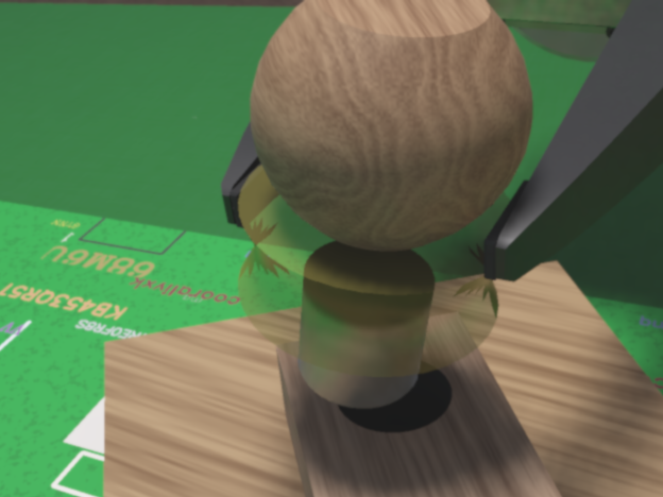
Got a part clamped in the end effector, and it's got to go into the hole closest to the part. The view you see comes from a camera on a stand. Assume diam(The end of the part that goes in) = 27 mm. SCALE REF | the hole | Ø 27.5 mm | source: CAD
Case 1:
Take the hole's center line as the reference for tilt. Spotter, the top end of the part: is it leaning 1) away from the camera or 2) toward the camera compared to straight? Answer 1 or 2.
2

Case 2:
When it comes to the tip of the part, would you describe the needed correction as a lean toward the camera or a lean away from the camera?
Toward

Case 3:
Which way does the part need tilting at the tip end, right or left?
Right

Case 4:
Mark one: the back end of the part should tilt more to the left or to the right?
left

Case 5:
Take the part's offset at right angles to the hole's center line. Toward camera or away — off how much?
6 mm toward the camera.

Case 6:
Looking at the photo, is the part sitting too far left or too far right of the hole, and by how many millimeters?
Too far left, 8 mm

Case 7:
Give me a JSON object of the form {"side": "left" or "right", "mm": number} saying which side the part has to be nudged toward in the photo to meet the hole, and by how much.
{"side": "right", "mm": 8}
